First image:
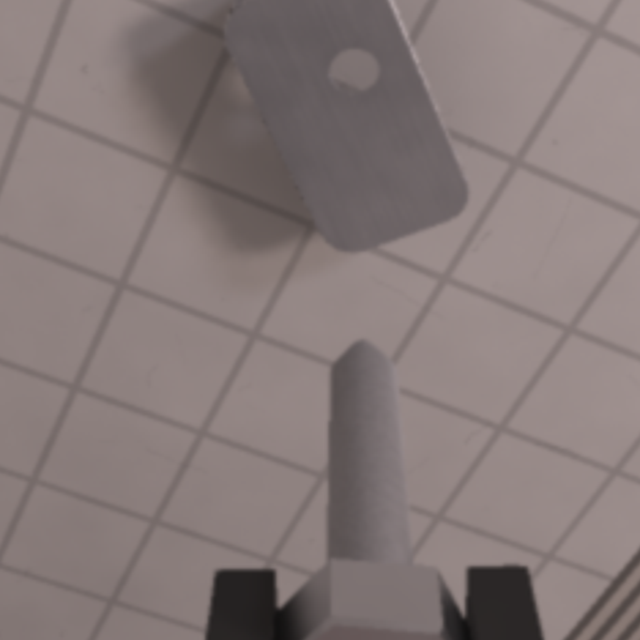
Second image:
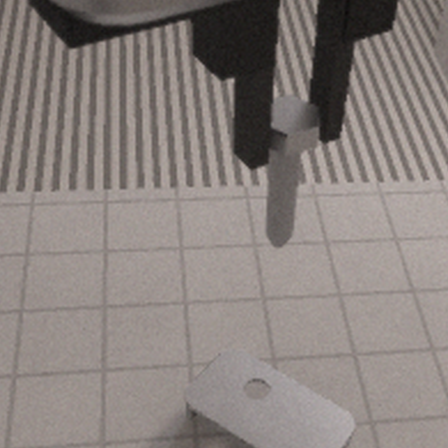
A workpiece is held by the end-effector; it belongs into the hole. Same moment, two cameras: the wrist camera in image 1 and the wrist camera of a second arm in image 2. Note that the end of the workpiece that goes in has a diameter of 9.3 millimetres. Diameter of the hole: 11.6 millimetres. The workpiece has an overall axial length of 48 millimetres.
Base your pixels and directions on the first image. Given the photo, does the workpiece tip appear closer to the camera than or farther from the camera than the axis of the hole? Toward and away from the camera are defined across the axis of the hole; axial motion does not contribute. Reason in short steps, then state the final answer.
The first image: tip at (362, 349), hole at (354, 72)
The second image: tip at (278, 245), hole at (257, 389)
Let g be the gap along the axis, d the offset away from the first image's camera, and s the offset to the right in the first image
s ≈ -0.3 mm
In the first image it looks 39.5 mm out along the axis: 0.37 g + 0.93 d = 39.5
In the second image it looks 48.3 mm out along the axis: 0.59 g - 0.64 d + 0.49 s = 48.3
Solving: g = 89.5 mm, d = 6.8 mm
Answer: Farther
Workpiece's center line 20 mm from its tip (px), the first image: (366, 457)
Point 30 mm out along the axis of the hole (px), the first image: (356, 128)
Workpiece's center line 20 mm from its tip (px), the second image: (282, 196)
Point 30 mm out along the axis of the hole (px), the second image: (259, 345)
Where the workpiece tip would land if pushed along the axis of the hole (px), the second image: (264, 400)
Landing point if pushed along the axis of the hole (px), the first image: (354, 99)

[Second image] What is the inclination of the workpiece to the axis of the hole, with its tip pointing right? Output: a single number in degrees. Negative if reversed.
0
